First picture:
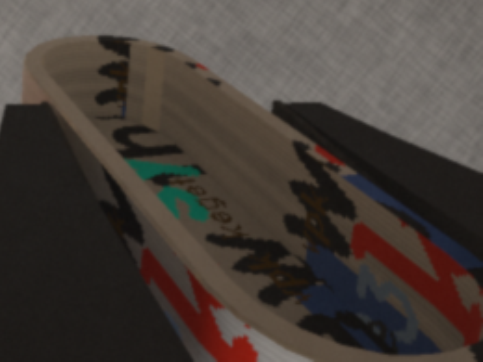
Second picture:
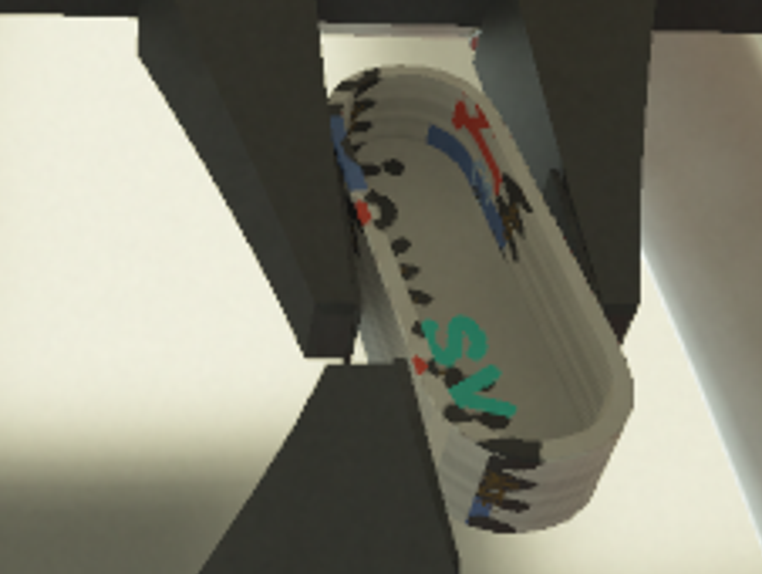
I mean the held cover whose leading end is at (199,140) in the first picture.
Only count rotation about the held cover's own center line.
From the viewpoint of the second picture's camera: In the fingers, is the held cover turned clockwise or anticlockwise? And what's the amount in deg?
9 degrees anticlockwise
